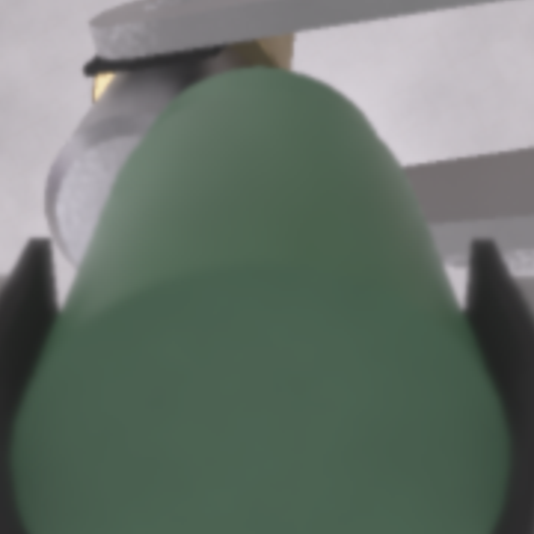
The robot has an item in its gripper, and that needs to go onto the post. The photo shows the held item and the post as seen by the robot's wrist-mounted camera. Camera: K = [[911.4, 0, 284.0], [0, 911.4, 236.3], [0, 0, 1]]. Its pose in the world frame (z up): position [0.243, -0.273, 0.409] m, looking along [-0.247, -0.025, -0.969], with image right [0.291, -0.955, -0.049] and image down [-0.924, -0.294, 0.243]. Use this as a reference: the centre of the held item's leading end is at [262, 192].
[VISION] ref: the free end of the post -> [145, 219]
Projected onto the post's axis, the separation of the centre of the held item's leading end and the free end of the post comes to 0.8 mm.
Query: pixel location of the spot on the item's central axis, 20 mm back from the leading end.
[262, 274]
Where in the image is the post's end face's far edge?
[127, 293]
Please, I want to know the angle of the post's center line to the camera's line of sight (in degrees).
27
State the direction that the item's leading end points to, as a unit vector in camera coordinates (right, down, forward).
[-0.02, -0.43, 0.90]
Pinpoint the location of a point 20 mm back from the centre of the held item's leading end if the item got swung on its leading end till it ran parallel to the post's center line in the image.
[251, 276]
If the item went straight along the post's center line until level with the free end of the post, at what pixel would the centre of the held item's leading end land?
[263, 189]
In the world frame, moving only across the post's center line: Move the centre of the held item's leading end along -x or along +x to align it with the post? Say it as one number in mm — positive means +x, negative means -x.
-8
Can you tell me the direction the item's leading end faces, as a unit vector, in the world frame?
[0.17, 0.12, -0.98]
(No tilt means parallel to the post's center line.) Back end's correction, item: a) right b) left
b
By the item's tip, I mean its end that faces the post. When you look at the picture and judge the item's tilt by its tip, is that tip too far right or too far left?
The tip is too far left.
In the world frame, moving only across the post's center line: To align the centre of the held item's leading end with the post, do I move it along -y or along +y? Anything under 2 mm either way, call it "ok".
+y
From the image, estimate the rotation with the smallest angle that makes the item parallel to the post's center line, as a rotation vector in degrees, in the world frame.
[-3, -1, -1]
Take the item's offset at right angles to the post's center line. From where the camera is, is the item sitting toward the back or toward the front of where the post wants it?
front
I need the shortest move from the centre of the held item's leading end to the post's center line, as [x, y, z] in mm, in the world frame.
[-7.8, 12.3, -0.6]
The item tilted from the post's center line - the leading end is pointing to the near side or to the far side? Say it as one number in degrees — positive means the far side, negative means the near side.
1
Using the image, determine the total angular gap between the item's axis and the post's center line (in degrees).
3
